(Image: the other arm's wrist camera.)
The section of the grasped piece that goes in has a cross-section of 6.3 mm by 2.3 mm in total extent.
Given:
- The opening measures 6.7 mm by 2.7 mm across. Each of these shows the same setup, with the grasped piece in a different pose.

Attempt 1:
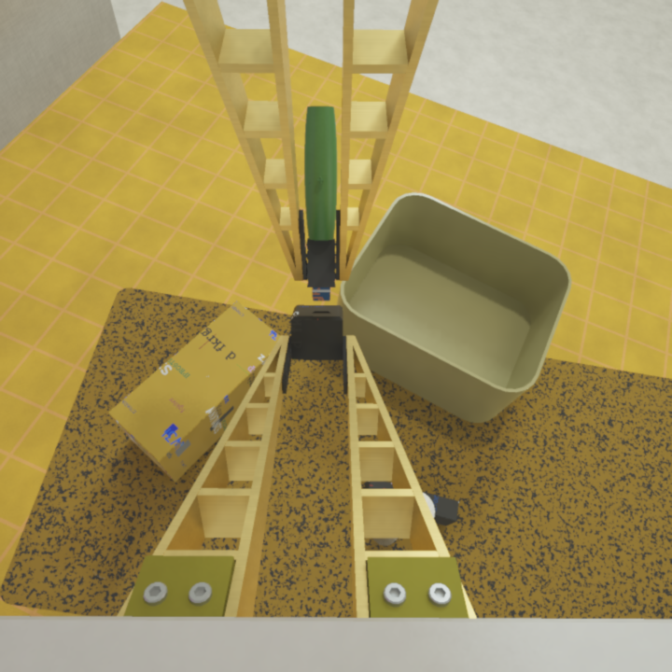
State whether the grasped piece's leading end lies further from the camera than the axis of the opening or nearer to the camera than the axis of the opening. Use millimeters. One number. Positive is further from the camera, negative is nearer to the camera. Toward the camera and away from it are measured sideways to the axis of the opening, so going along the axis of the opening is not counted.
0
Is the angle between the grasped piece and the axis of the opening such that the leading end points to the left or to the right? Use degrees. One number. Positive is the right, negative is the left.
0
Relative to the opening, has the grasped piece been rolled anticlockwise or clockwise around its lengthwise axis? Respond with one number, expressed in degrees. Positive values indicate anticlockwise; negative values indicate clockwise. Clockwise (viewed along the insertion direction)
0
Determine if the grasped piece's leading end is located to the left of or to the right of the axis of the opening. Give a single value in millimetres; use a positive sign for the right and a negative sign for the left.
0
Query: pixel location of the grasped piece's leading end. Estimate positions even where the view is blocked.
[321, 300]
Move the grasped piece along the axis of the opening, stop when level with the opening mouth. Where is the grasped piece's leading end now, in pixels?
[321, 312]
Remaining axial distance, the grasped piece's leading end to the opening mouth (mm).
5 mm

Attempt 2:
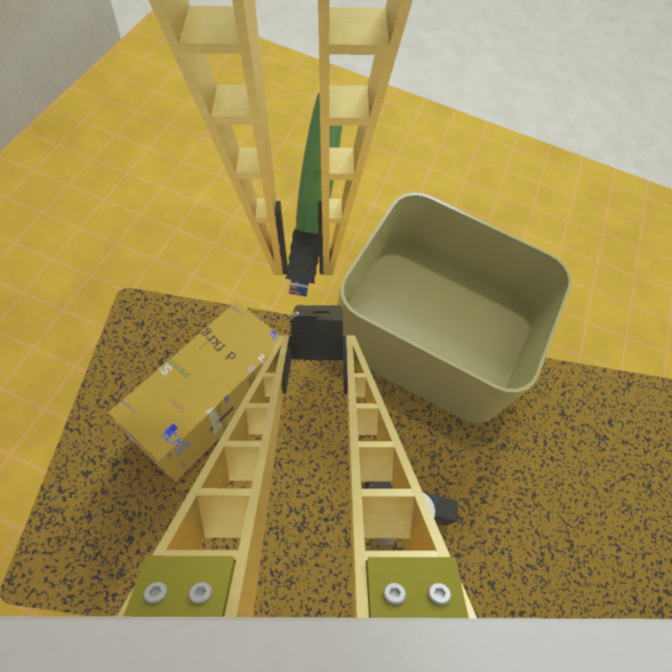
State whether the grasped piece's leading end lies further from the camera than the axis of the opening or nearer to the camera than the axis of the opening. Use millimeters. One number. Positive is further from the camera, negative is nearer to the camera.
-7
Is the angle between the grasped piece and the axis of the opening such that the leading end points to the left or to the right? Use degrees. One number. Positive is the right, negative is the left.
-10
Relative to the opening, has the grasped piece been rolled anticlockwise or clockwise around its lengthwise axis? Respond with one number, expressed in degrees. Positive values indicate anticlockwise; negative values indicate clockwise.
0
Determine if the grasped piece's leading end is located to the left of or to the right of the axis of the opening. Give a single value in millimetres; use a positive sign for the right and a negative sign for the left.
-8
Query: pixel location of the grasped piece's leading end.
[297, 294]
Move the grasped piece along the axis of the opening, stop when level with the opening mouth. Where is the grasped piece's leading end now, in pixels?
[298, 317]
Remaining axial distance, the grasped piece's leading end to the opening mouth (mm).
8 mm

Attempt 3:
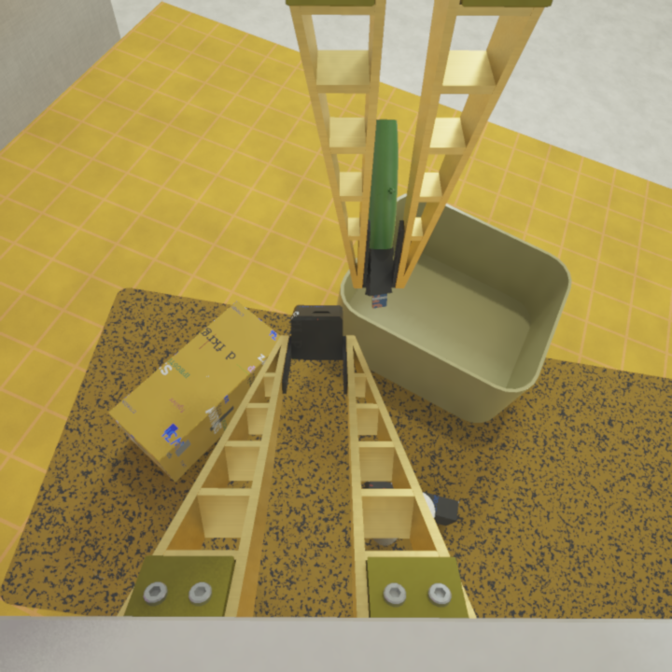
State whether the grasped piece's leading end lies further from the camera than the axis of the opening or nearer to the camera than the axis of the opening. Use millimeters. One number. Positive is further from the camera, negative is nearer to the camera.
4
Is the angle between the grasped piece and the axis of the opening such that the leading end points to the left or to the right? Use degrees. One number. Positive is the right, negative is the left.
0
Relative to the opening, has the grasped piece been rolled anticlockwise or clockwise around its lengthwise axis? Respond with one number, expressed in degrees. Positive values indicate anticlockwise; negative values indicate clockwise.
31
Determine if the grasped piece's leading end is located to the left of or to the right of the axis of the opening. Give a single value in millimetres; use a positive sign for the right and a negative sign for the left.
20
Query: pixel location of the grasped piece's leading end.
[378, 306]
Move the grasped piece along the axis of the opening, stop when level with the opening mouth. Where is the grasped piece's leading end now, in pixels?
[378, 309]
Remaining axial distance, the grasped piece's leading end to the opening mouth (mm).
1 mm

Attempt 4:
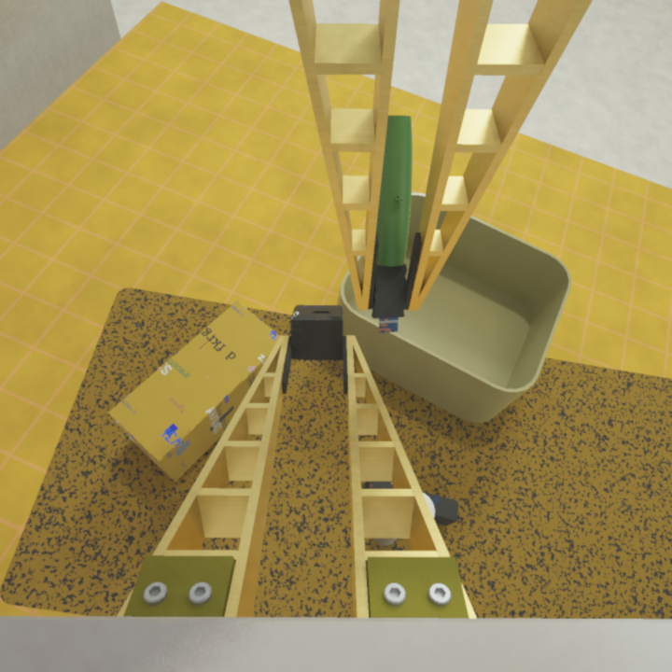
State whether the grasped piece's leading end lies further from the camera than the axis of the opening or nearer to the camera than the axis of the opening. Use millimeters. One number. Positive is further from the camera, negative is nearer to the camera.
-21
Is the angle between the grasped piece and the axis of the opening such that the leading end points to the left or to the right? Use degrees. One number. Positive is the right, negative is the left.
0
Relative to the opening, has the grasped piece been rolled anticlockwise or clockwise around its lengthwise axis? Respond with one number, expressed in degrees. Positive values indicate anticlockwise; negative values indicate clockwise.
12
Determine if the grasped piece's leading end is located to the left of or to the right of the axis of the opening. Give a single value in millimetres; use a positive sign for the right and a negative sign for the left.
22
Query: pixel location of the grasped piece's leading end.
[387, 331]
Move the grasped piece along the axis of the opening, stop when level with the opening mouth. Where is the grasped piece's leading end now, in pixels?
[387, 331]
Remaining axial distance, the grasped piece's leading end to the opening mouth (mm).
0 mm

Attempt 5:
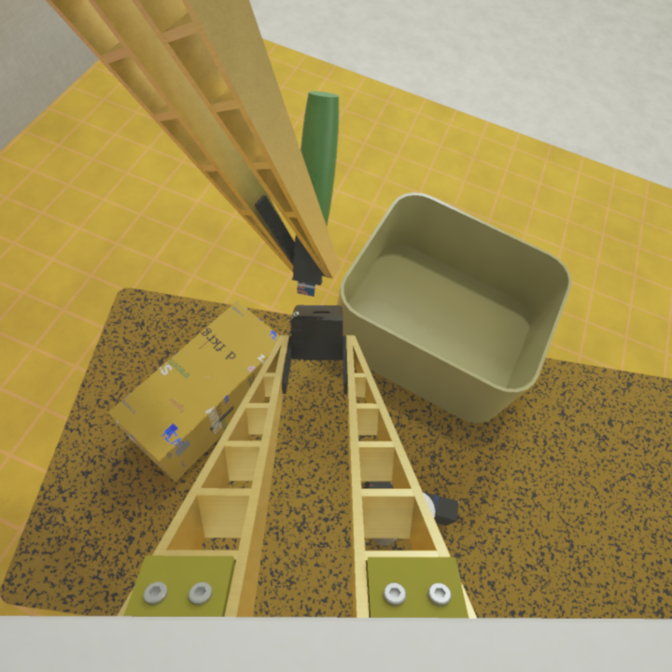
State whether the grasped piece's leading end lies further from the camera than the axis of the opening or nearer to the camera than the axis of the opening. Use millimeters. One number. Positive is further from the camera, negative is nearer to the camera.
-5
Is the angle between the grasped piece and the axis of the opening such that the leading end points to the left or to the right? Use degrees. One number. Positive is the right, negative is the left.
-5
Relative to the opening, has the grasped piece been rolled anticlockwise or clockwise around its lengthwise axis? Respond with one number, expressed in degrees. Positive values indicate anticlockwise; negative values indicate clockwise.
-11
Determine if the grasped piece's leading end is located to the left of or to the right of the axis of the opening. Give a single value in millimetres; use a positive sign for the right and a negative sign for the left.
-5
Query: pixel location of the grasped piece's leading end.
[306, 293]
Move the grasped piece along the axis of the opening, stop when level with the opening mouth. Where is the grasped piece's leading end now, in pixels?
[306, 316]
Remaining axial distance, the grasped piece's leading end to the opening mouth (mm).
8 mm
